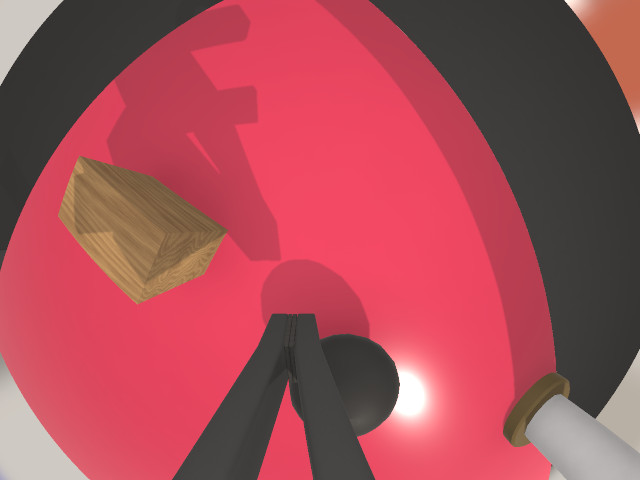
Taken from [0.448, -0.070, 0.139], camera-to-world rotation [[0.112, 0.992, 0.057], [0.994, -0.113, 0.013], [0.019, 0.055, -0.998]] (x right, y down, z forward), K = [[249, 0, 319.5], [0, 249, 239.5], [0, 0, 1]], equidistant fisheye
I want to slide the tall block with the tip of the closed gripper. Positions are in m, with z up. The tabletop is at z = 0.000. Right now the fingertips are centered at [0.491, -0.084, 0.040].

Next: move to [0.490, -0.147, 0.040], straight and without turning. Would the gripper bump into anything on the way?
No.

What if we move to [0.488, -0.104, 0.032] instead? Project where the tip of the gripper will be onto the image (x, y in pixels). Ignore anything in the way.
[252, 321]

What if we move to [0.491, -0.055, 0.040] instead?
[361, 324]
